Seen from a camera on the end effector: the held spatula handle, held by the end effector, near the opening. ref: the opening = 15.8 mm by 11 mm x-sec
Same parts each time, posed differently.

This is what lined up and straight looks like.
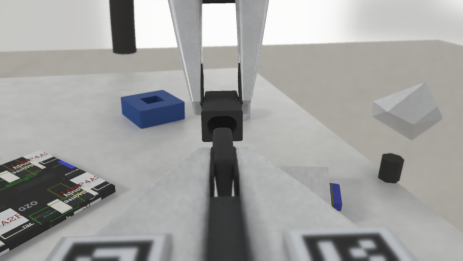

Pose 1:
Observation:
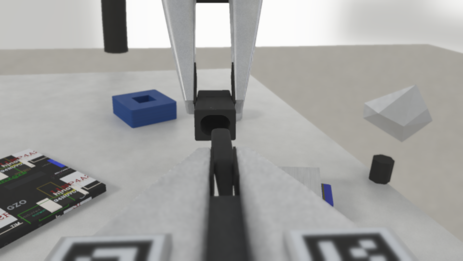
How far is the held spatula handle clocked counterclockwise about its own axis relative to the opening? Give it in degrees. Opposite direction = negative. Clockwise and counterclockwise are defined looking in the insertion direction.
0

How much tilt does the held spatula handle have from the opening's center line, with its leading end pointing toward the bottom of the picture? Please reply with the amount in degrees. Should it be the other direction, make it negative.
0

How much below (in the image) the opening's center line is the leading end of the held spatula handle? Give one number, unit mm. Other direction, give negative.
+1

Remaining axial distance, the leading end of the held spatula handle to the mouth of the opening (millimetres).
Unclear when looking along the axis: about 0 to 13 mm. A look from the side would settle it.
